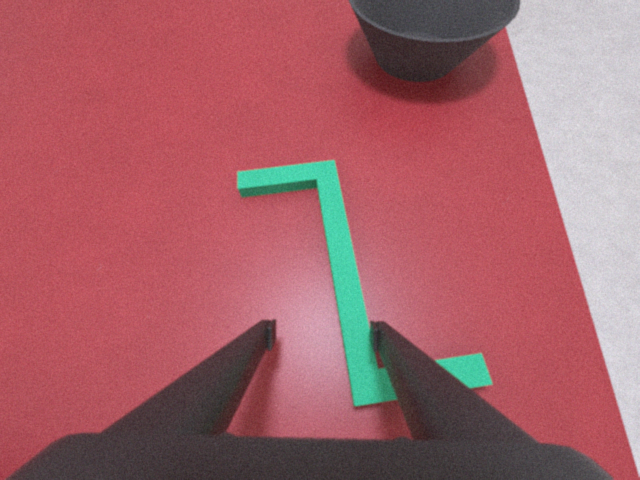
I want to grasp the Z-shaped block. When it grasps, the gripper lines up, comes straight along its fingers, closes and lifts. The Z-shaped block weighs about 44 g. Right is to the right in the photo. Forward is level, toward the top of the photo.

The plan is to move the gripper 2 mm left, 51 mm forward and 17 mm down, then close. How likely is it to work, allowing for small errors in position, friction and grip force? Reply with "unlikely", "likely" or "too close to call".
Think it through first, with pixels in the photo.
Open fingertips: (282, 254) and (357, 255)
Their height above the table: 8 mm
Way in: clear.
The fingers overlap it by 7 mm from their tips.
Width at the pads: 16 mm
Once gripped, the pads press on it about 5° from head-on.
Weight: about 44 g
Center of mass: (342, 263)
The pads can hold that.
Answer: likely
